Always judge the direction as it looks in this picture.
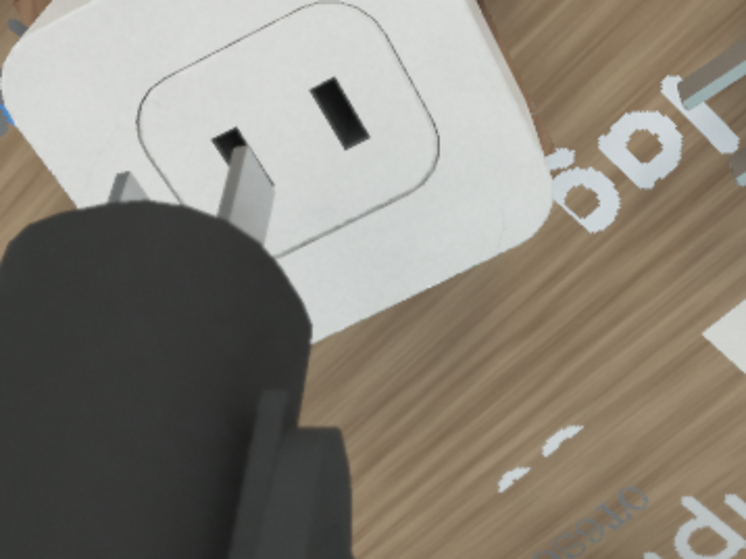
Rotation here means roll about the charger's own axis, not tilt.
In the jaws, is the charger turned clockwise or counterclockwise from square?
counterclockwise
